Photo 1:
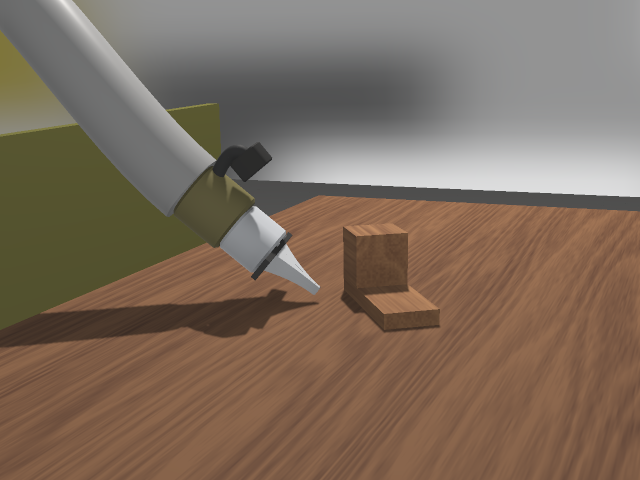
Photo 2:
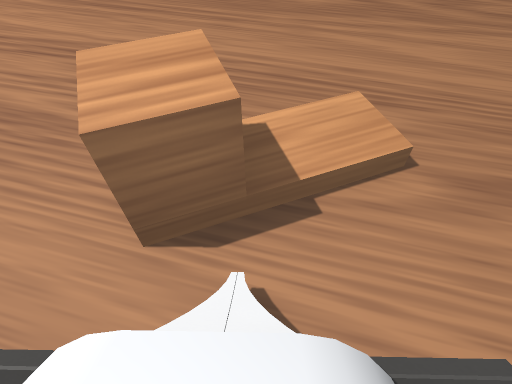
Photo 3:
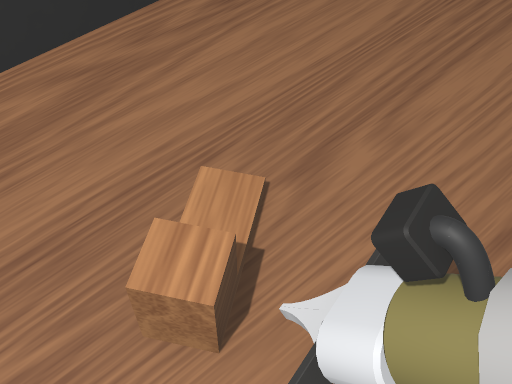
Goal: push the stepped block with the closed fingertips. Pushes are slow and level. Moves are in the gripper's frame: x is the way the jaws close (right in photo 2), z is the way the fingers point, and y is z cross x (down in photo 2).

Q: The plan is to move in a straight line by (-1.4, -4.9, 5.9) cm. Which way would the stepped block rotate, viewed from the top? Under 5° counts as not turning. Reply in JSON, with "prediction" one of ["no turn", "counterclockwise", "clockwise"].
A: {"prediction": "no turn"}
